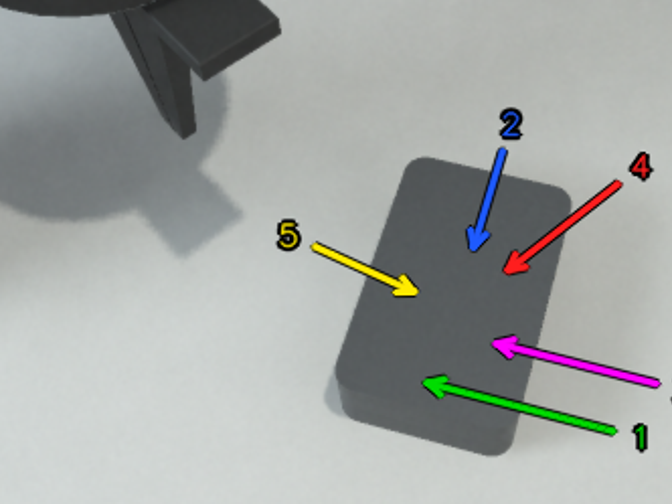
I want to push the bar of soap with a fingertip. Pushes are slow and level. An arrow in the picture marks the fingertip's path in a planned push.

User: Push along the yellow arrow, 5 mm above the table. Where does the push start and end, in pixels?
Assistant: From [315, 246] to [413, 291]

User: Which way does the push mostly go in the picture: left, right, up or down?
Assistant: right

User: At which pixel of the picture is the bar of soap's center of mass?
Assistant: [457, 301]

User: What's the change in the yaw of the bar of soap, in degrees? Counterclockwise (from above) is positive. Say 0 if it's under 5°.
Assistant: 0
